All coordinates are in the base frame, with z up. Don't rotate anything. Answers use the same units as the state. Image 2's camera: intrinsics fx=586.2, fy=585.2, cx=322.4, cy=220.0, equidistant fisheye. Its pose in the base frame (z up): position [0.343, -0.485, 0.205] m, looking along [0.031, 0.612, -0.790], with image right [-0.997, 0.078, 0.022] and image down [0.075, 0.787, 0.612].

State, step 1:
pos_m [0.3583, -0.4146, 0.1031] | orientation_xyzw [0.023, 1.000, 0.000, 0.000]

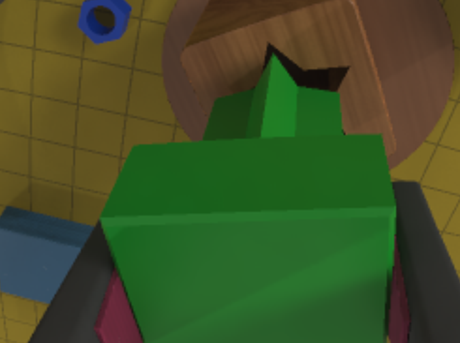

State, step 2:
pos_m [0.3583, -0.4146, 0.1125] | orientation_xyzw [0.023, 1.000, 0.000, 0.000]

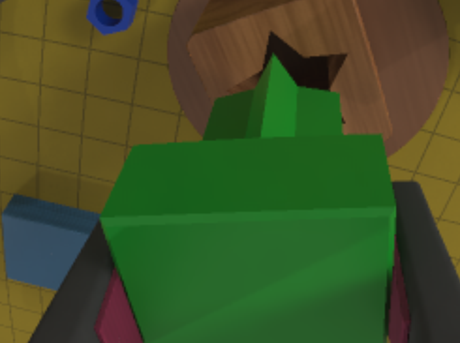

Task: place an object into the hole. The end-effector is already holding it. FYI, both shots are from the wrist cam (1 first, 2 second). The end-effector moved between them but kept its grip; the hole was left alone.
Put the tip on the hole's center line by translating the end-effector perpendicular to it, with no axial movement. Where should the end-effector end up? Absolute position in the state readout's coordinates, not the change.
[0.3545, -0.4156, 0.1125]
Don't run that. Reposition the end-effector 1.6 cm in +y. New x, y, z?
[0.3583, -0.3986, 0.1125]
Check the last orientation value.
[0.023, 1.000, 0.000, 0.000]
